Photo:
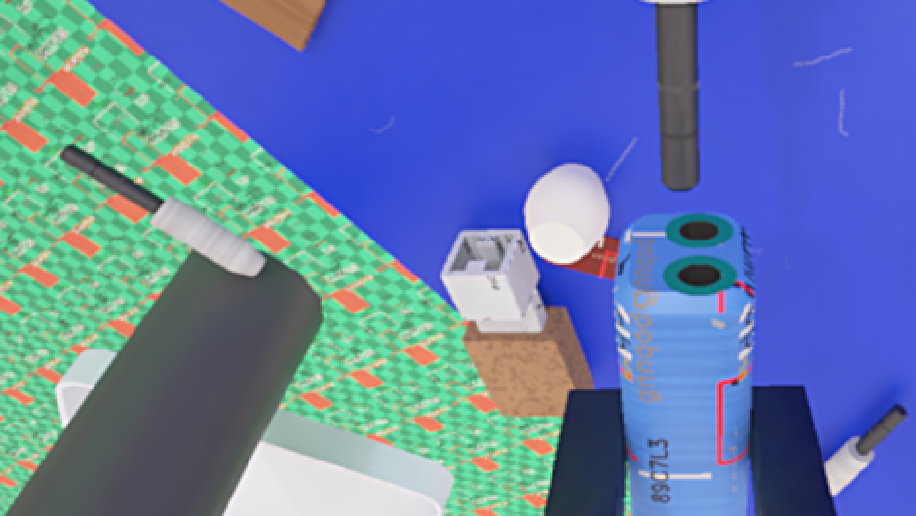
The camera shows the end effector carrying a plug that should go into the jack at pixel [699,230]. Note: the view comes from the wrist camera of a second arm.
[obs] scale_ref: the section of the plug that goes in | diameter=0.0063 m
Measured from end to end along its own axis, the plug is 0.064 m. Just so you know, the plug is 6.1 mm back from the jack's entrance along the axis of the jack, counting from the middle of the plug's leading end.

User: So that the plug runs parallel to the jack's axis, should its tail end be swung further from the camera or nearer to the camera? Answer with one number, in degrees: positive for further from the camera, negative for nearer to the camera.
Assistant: -5
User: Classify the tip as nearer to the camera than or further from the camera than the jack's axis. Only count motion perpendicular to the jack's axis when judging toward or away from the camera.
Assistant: Further
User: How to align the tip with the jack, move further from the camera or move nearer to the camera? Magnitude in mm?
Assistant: Nearer, 4 mm
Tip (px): x=680, y=186
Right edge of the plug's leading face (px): x=693, y=186
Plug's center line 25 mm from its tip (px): x=676, y=29
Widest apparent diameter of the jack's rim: 41 px
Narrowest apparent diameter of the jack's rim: 20 px
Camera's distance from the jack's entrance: 14.6 cm
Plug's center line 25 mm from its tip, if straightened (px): x=677, y=33
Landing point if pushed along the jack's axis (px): x=681, y=219
